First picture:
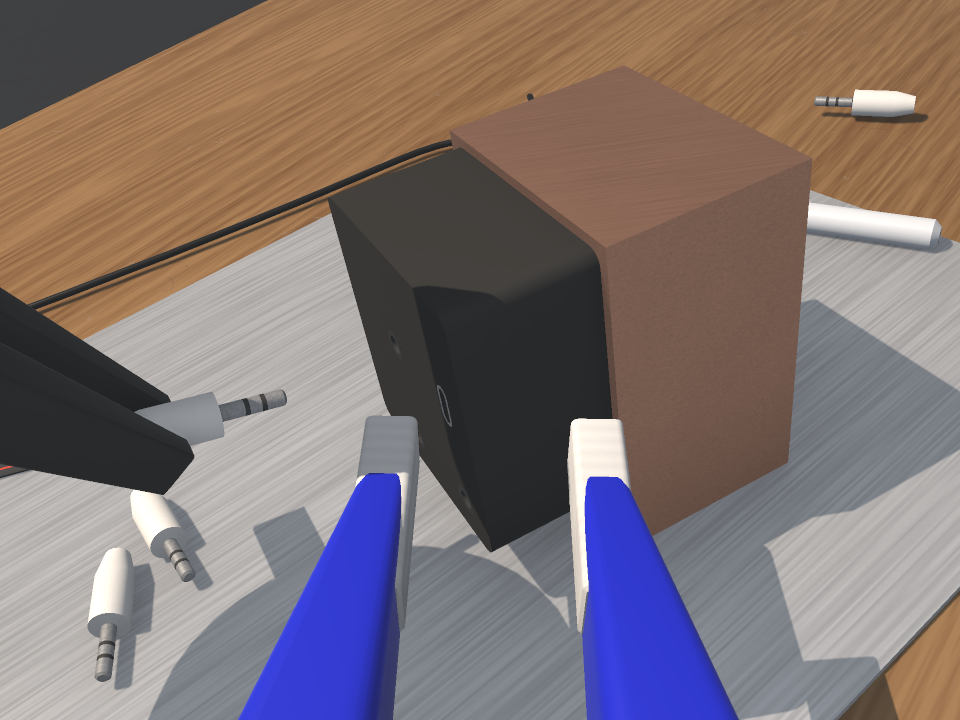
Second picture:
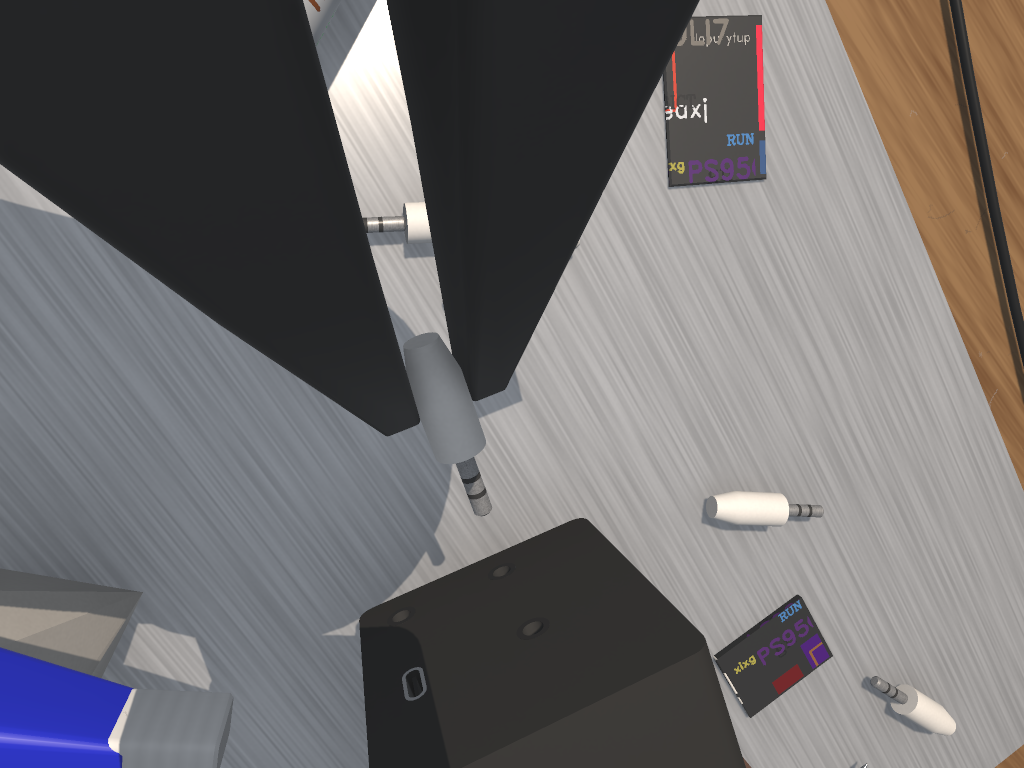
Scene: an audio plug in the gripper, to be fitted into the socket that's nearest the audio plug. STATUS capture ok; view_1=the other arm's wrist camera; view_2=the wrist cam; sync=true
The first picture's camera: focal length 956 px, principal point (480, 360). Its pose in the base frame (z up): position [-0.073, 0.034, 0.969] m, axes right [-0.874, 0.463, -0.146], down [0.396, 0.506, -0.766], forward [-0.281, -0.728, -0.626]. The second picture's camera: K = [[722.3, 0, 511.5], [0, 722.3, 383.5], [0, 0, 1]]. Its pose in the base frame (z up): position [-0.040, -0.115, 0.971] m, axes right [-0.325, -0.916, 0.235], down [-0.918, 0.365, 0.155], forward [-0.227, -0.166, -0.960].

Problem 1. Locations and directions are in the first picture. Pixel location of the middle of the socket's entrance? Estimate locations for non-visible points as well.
(395, 344)
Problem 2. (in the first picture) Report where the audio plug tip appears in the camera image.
(285, 396)
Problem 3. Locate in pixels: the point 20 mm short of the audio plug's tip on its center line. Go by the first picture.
(187, 422)
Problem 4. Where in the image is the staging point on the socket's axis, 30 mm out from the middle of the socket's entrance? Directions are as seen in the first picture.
(263, 401)
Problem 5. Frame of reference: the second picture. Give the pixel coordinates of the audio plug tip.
(483, 512)
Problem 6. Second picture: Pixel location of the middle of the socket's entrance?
(533, 628)
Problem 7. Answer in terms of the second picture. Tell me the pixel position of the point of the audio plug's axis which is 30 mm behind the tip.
(431, 368)
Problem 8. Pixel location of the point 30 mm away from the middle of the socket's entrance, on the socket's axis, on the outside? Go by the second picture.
(480, 489)
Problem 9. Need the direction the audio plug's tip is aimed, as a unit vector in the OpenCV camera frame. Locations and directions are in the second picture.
[0.28, 0.87, 0.42]
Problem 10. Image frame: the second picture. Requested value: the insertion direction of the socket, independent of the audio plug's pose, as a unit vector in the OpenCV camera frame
[0.32, 0.92, 0.23]
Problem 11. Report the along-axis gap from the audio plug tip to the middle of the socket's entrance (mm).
25.6 mm
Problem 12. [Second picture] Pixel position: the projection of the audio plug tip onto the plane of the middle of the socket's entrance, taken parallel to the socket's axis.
(528, 629)
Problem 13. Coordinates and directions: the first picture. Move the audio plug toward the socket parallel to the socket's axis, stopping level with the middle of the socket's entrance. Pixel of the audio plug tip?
(397, 347)
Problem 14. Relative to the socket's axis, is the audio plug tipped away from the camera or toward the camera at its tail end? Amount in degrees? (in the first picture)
Toward, 7°
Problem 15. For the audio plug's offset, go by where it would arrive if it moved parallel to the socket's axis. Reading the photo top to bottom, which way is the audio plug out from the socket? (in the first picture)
Toward the bottom
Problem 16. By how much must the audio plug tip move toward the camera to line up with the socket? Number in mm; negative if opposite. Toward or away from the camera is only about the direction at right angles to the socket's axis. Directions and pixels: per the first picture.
-0.5
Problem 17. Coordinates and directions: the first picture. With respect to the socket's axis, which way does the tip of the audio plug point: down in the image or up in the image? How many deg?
Down, 9°
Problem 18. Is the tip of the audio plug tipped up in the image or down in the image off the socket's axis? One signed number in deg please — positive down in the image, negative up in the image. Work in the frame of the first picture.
9
